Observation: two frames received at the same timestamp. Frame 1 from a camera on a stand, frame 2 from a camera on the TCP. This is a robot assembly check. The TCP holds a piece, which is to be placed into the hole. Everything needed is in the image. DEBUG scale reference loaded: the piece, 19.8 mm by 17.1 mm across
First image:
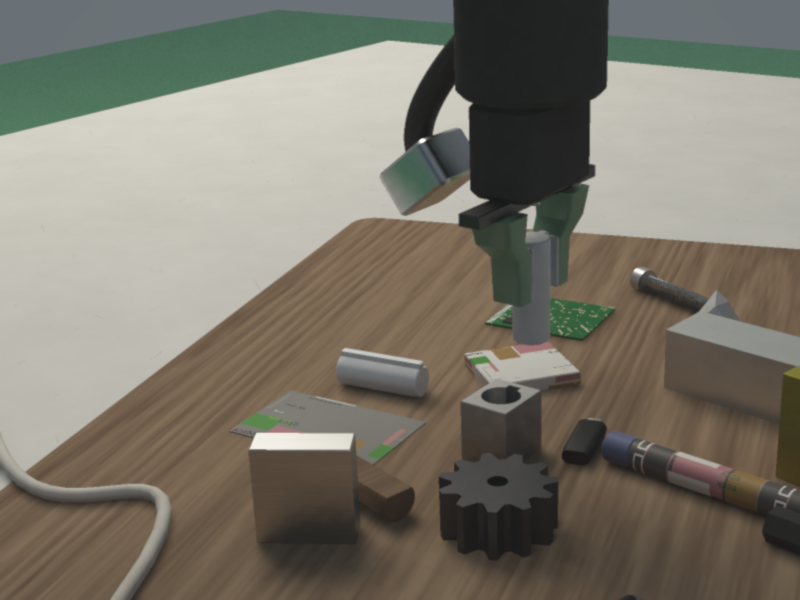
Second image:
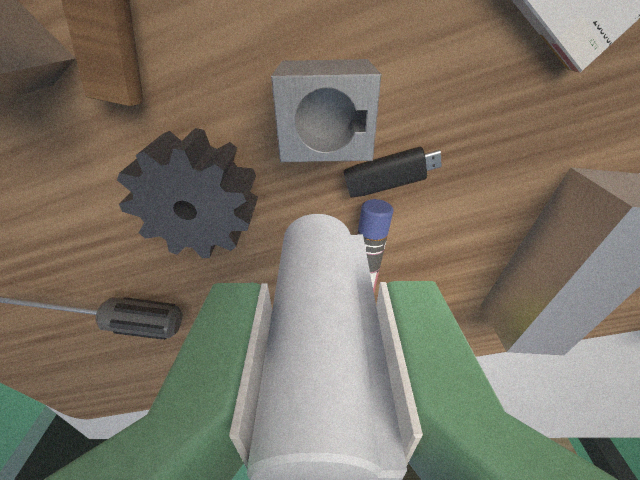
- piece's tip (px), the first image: (531, 338)
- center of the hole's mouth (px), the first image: (501, 395)
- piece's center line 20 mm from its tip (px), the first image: (531, 297)
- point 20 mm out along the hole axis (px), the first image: (500, 357)
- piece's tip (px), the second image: (317, 240)
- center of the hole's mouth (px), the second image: (326, 122)
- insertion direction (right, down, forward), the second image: [0.00, -0.62, 0.79]
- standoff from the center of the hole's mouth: 35 mm
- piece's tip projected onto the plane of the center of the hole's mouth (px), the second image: (318, 178)
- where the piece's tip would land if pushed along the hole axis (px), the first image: (531, 407)
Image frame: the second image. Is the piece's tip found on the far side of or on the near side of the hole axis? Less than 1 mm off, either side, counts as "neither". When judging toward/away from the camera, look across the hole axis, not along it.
far side
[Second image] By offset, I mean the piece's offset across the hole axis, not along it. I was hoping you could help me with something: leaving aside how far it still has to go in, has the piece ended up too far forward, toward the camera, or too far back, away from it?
back
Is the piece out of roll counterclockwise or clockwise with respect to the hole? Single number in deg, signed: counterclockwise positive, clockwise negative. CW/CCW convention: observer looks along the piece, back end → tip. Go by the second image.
0
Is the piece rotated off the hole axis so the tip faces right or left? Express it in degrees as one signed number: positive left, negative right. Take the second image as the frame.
0
